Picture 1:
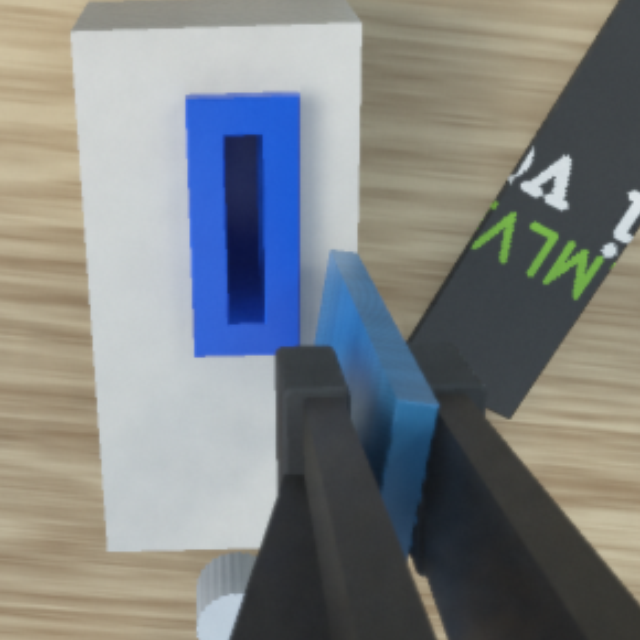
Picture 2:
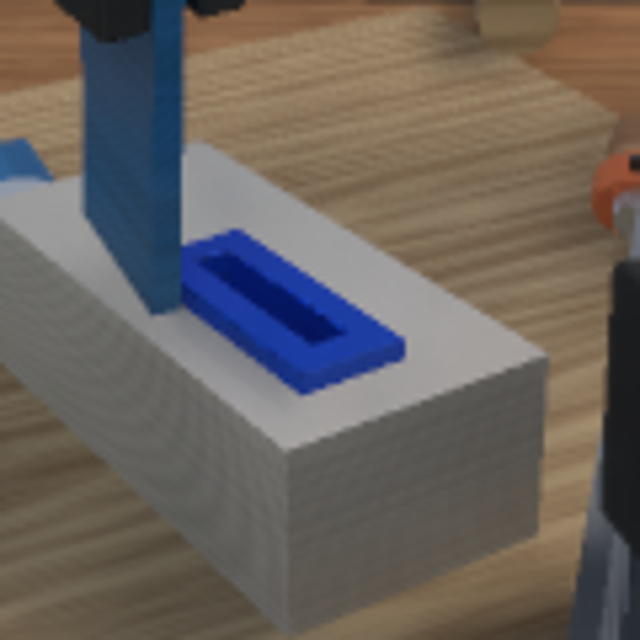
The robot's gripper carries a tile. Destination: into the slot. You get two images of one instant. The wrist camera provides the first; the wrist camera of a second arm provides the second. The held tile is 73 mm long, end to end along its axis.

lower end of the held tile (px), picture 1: (328, 339)
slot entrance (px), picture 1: (245, 232)
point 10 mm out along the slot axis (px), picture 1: (247, 253)
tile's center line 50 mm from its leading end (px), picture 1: (366, 454)
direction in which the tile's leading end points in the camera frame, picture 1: [0.00, -0.29, 0.96]
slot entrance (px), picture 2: (268, 294)
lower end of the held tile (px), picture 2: (130, 261)
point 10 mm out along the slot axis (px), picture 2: (266, 234)
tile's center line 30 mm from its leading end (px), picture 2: (129, 87)
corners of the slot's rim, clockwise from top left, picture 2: (195, 260), (227, 249), (347, 332), (312, 344)
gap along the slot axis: 1.8 mm
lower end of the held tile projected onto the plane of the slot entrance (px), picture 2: (130, 272)
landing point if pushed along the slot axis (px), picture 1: (327, 335)

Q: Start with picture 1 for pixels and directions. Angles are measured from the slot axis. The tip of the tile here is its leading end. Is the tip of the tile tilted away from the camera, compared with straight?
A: Yes

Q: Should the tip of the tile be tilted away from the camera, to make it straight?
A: No

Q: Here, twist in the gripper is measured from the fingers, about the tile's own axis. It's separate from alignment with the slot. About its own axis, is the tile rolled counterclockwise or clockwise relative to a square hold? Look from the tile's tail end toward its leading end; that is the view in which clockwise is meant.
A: clockwise

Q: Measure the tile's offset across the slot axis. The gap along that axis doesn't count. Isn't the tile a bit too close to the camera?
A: No

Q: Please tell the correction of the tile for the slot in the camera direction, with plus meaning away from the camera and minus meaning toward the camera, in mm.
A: -19.7 mm

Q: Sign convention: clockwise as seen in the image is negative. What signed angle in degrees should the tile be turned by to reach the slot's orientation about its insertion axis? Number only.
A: 9

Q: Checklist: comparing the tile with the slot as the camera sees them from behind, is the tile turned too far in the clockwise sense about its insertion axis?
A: Yes

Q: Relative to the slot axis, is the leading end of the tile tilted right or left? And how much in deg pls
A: left, 1°
